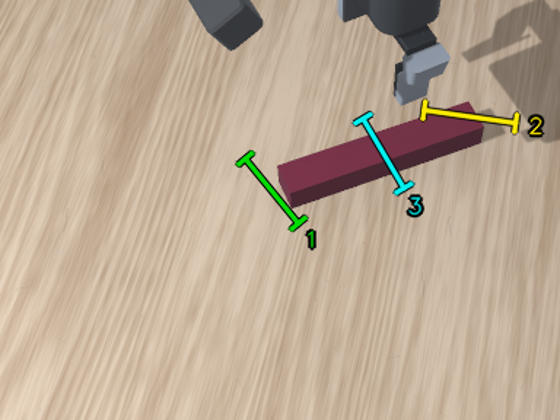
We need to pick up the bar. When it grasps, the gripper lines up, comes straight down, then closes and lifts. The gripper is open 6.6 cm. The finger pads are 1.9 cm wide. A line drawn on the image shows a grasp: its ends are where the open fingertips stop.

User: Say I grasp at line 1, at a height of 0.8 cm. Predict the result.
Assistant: It slips out as the fingers close.
